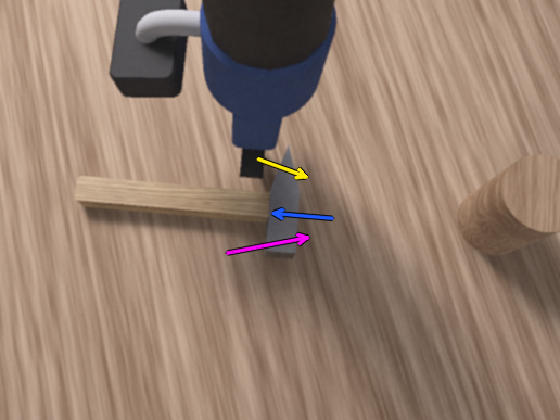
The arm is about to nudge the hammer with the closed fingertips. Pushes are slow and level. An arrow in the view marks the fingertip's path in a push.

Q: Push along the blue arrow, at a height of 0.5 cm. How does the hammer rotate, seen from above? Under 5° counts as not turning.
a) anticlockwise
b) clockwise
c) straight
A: c
